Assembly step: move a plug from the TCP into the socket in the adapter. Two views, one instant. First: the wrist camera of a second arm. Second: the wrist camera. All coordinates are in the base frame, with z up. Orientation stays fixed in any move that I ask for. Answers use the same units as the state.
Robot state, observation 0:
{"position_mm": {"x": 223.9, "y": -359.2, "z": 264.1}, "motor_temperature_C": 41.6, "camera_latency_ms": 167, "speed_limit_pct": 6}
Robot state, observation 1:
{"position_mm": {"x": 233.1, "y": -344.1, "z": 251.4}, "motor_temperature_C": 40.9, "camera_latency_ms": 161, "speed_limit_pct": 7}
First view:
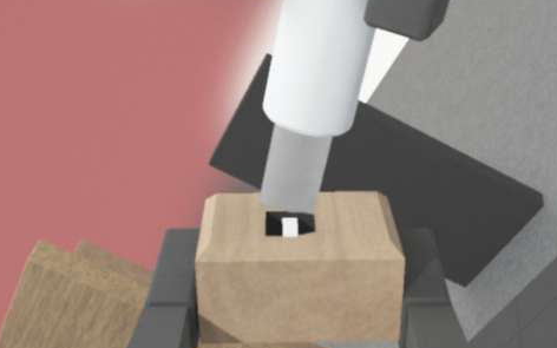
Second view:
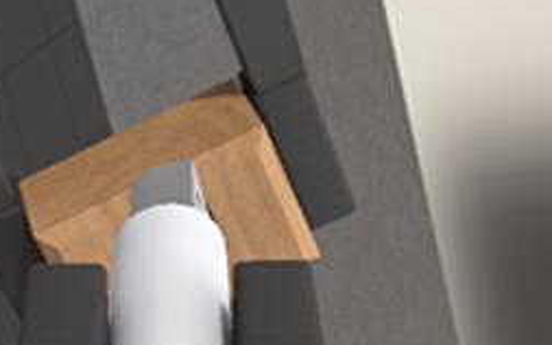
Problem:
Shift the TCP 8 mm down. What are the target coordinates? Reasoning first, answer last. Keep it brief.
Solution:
Now at {"x": 233.1, "y": -344.1, "z": 251.4}
Move by {"x": 0.0, "y": 0.0, "z": -8.0}
x: 233.1 + 0.0 = 233.1
y: -344.1 + 0.0 = -344.1
z: 251.4 - 8.0 = 243.4
=> {"x": 233.1, "y": -344.1, "z": 243.4}
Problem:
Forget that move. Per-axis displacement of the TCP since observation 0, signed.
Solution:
{"x": 9.2, "y": 15.1, "z": -12.7}
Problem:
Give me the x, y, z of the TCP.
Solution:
{"x": 233.1, "y": -344.1, "z": 251.4}
